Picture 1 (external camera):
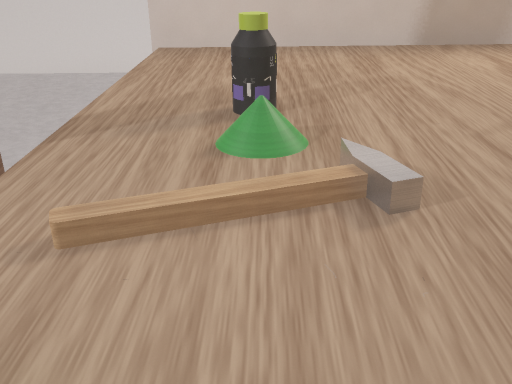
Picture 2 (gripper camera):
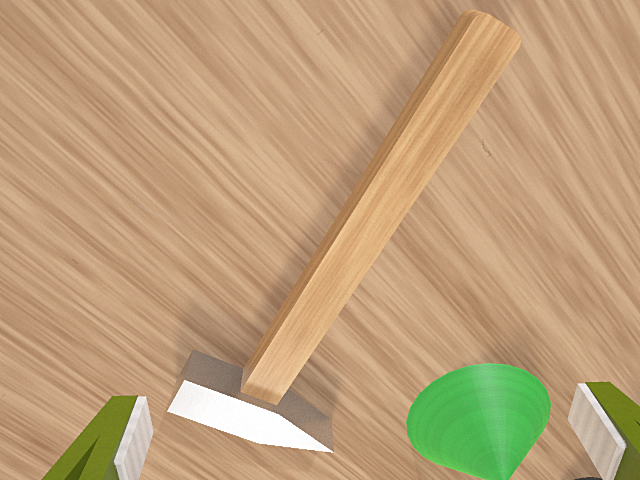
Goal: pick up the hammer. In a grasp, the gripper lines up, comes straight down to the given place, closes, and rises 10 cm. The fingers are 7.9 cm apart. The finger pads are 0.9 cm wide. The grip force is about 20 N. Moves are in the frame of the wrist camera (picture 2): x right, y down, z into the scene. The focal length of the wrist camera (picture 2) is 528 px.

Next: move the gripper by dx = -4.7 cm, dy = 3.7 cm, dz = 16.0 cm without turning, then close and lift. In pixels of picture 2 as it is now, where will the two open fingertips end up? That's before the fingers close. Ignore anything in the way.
(158, 382) and (320, 377)

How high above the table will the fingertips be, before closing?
0.6 cm

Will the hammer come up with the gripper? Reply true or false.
true

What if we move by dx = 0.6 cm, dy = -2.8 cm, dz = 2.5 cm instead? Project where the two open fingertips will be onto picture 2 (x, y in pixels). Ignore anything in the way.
(212, 256) and (547, 249)

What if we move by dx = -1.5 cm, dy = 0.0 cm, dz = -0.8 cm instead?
(49, 428) and (509, 414)
